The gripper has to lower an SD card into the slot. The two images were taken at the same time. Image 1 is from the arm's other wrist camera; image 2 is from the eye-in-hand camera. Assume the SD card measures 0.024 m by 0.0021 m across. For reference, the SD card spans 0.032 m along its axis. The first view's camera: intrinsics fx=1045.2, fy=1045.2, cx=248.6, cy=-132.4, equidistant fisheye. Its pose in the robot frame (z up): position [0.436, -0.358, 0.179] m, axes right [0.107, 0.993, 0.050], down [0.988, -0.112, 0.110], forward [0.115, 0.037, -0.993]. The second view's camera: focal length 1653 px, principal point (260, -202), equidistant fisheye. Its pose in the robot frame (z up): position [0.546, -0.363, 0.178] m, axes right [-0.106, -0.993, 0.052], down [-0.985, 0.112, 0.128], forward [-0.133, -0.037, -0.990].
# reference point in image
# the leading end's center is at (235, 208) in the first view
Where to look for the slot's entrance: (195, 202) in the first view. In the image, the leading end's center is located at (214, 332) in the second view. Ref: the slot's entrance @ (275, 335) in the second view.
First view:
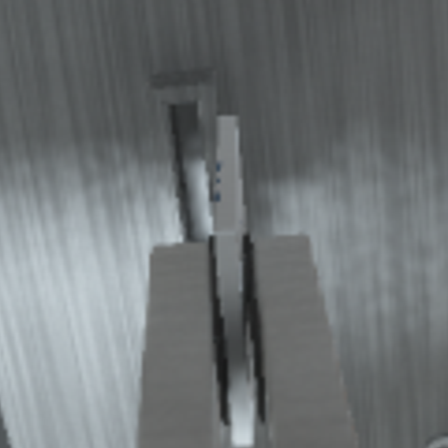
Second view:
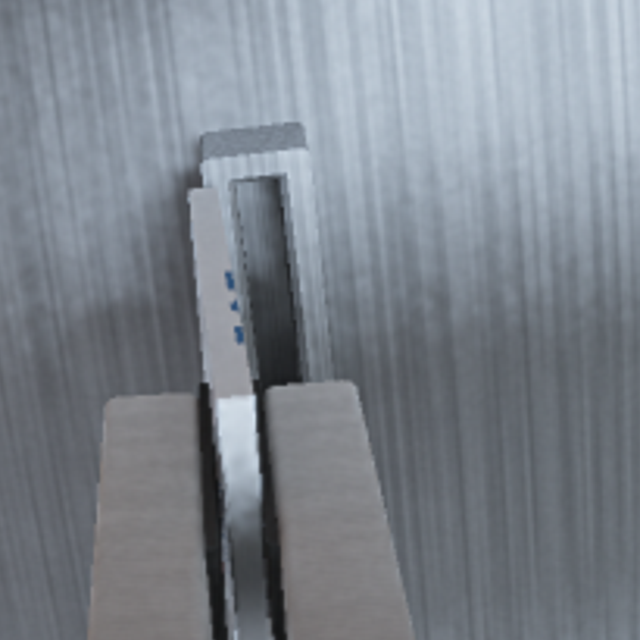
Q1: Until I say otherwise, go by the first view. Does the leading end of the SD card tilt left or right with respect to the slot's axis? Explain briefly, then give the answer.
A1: Leading end at (235, 208)
30 mm back along its center line: (235, 334)
If it were straight, that would be at (247, 339)
The difference has a component of 11.9 px left
At about 10.71 px/mm, that's 11.9 / 10.71 = 1.1 mm
Its back end leans asin(1.1 / 30) = 2° that way, so its leading end points right
Final answer: right

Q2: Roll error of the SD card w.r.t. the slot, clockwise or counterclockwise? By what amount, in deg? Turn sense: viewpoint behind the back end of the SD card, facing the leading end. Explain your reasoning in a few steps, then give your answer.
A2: Across its leading end, its midline runs from (226, 208) to (243, 207)
Matched to the slot, that would run from (226, 209) to (243, 207)
So it's rolled about 2° clockwise
Final answer: 2° clockwise

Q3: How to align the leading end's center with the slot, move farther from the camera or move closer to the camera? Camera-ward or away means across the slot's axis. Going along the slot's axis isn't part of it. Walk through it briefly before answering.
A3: The first view: leading end at (235, 208), slot at (195, 202)
The second view: leading end at (214, 332), slot at (275, 335)
Let g be the gap along the axis, d the offset away from the first view's camera, and s the offset to the right in the first view
s ≈ 4.7 mm
In the first view it looks 0.7 mm out along the axis: 0.42 g + 0.91 d - 0.04 s = 0.7
In the second view it looks -0.9 mm out along the axis: 0.44 g - 0.89 d - 0.08 s = -0.9
Solving: g = 0.4 mm, d = 0.8 mm
Final answer: closer

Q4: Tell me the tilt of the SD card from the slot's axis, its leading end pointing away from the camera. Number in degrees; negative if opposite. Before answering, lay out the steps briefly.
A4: Leading end at (235, 208)
30 mm back along its center line: (235, 334)
If it were straight, that would be at (247, 339)
The difference has a component of 5.0 px closer to the camera
At about 8.78 px/mm, that's 5.0 / 8.78 = 0.6 mm
Its back end leans asin(0.6 / 30) = 1° that way, so its leading end points farther from the camera
Final answer: 1
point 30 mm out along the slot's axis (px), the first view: (196, 332)
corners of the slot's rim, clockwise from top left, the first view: (168, 107), (196, 104), (221, 290), (195, 293)
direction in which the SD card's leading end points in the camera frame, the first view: [-0.01, -0.09, 1.00]
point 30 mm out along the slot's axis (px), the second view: (306, 549)
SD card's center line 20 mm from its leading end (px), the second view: (234, 468)
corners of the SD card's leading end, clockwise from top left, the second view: (188, 188), (216, 186), (238, 464), (212, 467)
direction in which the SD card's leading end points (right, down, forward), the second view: [-0.09, -0.15, 0.99]
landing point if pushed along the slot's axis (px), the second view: (214, 330)
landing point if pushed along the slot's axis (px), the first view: (234, 206)
